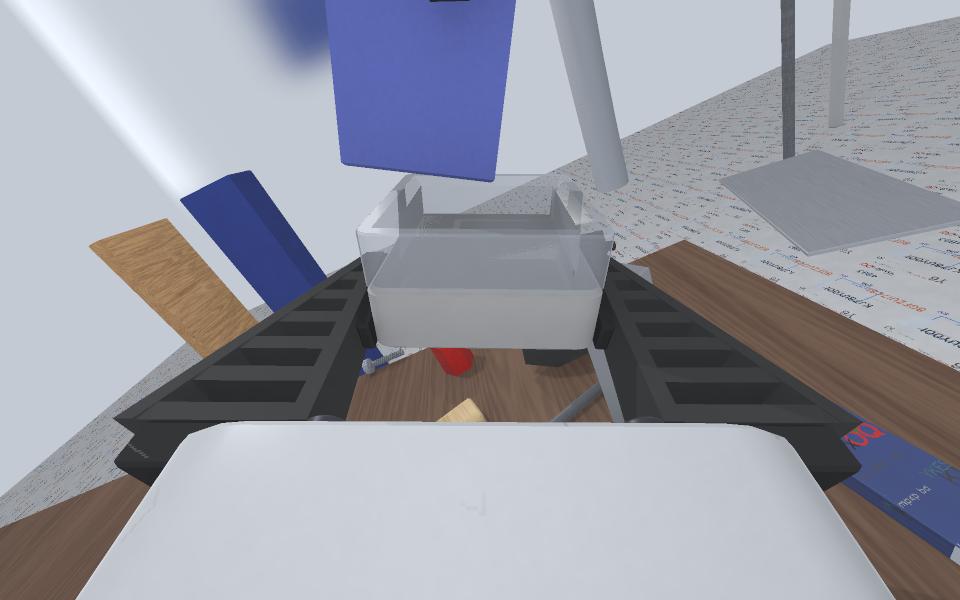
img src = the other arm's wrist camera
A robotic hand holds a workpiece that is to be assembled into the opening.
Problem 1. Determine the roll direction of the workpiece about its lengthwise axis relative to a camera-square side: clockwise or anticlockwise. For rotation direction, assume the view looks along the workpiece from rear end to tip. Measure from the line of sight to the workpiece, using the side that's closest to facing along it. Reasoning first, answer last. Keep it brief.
Across its tip, its midline runs from [369, 154] to [492, 168]
Square to the camera, that would run from [367, 155] to [491, 166]
So it's rolled about 9° clockwise
Answer: Clockwise
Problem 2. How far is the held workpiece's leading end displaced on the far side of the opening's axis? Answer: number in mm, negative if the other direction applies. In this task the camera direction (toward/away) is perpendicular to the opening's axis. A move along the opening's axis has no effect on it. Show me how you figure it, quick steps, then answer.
Tip at [431, 161], opening at [485, 196]
Gap along the axis ≈ 5.7 mm
Pushed straight in, it lands at [433, 188]
Its miss has a component of 9.3 px further from the camera
Scale that way ≈ 1.26 px/mm
Offset = 9.3 / 1.26 = 7.4 mm
Answer: +7.4
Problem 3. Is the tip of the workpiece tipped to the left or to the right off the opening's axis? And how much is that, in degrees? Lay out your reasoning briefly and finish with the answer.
Tip at [431, 161]
20 mm back along its center line: [434, 48]
If it were straight, that would be at [422, 47]
The difference has a component of 11.4 px to the right
At about 5.41 px/mm, that's 11.4 / 5.41 = 2.1 mm
Its rear end leans asin(2.1 / 20) = 6° that way, so its tip points to the left
Answer: 6° left
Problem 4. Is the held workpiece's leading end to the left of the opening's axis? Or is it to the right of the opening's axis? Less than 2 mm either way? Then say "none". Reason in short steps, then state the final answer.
Tip at [431, 161], opening at [485, 196]
Gap along the axis ≈ 5.7 mm
Pushed straight in, it lands at [433, 188]
Its miss has a component of 52.4 px to the left
Scale that way ≈ 4.63 px/mm
Offset = 52.4 / 4.63 = 11.3 mm
Answer: Left
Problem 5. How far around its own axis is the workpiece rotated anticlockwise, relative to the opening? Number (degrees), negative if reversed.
-1
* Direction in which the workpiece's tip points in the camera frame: [-0.10, 0.86, 0.51]
